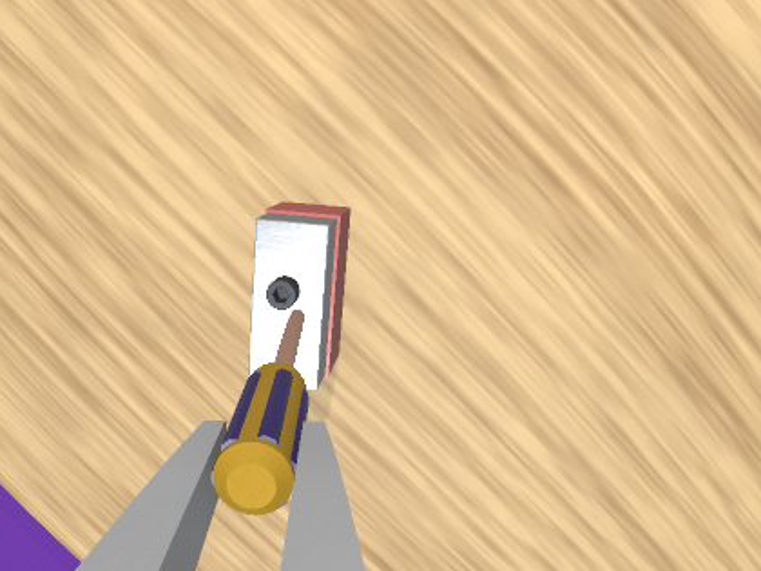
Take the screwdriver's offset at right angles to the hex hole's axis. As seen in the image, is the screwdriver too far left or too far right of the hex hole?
Too far right
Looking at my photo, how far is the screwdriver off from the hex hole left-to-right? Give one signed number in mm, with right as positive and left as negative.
+6 mm
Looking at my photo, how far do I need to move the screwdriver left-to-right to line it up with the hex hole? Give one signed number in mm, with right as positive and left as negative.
-6 mm
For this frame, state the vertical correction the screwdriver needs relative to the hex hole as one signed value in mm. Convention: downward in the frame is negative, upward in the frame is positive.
+7 mm
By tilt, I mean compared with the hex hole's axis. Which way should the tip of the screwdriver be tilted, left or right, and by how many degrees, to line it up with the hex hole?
Right, 7 degrees
